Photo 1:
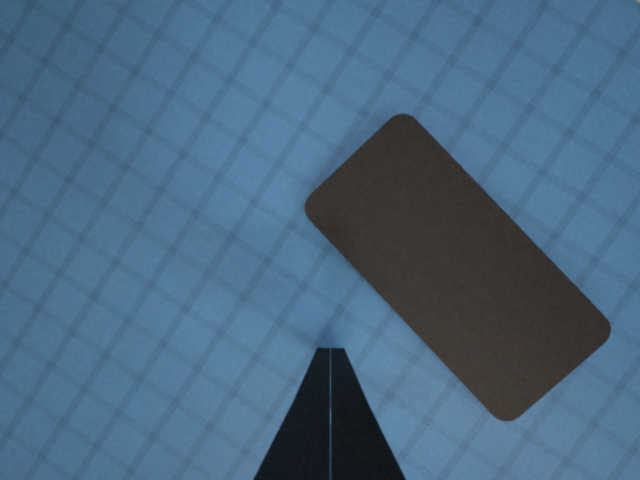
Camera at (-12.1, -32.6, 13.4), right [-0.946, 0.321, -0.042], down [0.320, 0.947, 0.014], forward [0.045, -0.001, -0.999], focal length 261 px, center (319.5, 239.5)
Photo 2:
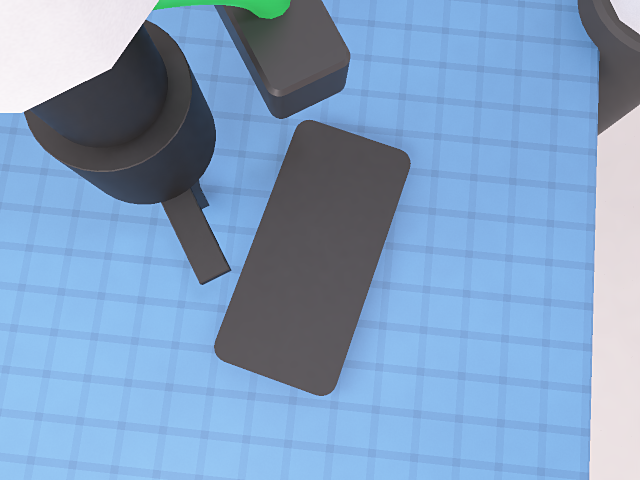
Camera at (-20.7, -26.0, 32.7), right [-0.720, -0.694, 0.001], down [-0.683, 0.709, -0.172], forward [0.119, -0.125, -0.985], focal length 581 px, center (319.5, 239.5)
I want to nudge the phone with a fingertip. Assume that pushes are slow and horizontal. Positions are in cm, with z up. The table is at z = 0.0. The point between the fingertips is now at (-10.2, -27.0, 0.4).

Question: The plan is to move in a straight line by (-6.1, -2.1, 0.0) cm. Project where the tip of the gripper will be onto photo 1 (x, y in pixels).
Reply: (433, 277)

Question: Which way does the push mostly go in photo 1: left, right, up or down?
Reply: right

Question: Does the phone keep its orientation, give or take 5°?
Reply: Yes.
